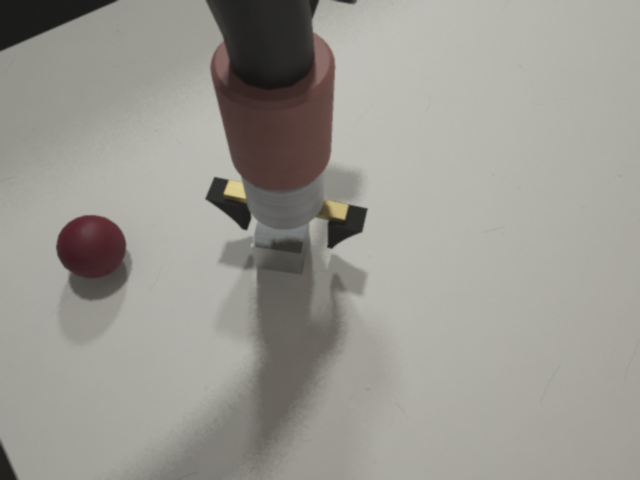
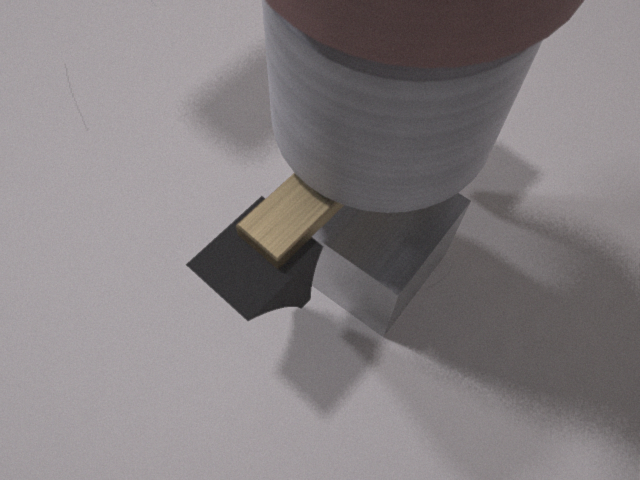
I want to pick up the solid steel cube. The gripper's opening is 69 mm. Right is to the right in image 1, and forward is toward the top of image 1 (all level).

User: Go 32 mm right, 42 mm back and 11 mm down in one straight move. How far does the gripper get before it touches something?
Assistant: About 15 mm
